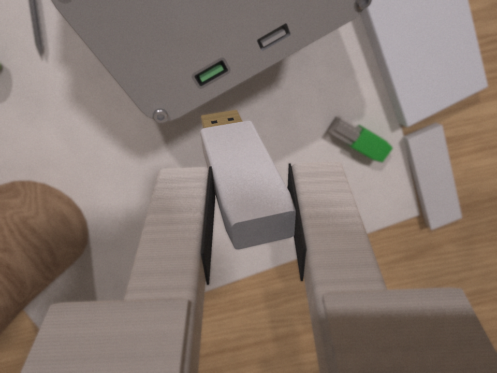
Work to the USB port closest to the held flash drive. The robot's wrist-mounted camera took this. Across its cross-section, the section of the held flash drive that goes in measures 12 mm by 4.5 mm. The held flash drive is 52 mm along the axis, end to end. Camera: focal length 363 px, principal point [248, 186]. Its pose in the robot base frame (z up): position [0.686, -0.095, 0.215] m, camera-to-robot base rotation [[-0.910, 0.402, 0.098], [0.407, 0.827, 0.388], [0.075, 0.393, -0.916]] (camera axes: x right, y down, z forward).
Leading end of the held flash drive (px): [219, 118]
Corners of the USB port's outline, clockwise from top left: [193, 76], [222, 59], [228, 70], [200, 86]
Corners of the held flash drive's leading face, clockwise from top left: [200, 115], [237, 109], [237, 121], [202, 127]
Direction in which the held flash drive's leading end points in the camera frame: [-0.25, -0.62, 0.74]
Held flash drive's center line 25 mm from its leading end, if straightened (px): [236, 165]
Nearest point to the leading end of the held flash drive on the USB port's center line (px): [227, 114]
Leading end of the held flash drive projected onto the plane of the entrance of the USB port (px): [205, 76]
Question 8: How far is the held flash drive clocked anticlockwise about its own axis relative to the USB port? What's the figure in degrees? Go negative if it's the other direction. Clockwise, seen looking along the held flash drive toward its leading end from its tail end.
-23
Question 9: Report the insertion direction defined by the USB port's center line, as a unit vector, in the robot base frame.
[0.03, -0.36, -0.93]
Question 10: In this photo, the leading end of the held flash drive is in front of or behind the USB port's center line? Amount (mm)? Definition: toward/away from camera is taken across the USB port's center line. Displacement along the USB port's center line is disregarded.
0.4 mm behind
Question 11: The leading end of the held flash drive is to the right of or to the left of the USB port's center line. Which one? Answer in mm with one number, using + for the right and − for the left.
-2.7
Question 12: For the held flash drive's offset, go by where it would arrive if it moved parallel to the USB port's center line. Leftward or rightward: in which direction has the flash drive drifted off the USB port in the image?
Leftward
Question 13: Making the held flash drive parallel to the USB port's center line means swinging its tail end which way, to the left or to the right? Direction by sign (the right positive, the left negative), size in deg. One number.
-1
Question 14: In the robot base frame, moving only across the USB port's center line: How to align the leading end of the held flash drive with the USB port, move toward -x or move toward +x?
-x
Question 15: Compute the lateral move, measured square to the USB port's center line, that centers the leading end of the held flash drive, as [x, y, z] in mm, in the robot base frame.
[-2.7, -0.1, 0.0]
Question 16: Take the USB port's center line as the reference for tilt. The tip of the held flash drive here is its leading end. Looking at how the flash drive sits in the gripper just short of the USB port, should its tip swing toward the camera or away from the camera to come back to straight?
Its tip should swing 2° toward the camera.
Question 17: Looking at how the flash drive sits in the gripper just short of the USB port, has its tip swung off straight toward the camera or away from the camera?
Its tip has swung 2° away from the camera.
